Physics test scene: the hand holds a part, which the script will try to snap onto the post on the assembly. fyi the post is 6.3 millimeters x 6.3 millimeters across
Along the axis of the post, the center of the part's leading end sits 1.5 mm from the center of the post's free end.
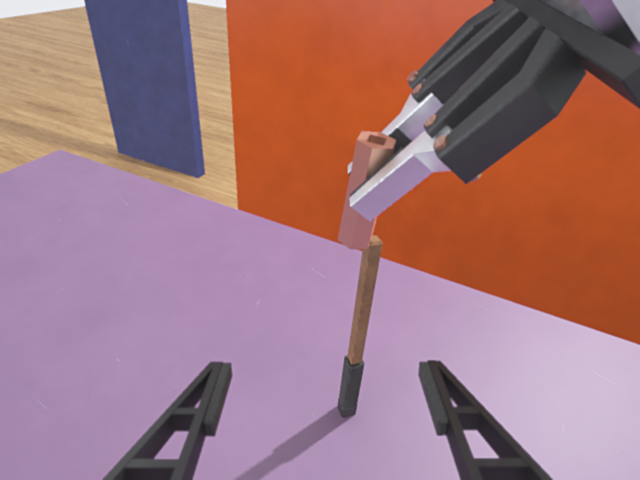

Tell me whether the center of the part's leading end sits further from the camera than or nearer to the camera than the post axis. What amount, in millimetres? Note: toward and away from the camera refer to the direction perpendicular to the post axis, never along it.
Nearer, 5 mm

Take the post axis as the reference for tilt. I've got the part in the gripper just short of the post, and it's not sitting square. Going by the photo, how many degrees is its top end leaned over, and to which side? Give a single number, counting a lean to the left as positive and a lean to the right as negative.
-4°

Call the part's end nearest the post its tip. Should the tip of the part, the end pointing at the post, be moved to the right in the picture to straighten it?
Yes

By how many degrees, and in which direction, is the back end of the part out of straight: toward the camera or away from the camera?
2°, toward the camera

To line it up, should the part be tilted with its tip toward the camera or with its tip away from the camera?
Tilt it 2° with its tip toward the camera.

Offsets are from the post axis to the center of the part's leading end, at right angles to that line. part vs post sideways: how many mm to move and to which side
8 mm, right

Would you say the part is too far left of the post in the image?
Yes

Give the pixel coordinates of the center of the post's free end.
(373, 238)

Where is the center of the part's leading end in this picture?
(354, 239)

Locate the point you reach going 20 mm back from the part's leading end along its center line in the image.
(363, 201)

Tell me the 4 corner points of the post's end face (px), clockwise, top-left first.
(365, 236), (376, 234), (381, 241), (370, 243)

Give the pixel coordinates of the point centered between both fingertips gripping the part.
(358, 192)

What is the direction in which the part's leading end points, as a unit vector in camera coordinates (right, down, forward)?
[-0.12, 0.78, 0.62]

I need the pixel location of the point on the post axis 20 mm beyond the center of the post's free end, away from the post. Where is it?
(379, 199)

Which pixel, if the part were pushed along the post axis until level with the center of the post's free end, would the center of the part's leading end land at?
(354, 242)

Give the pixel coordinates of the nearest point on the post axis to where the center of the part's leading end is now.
(374, 235)

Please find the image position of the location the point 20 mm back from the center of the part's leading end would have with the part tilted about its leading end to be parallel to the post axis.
(359, 199)
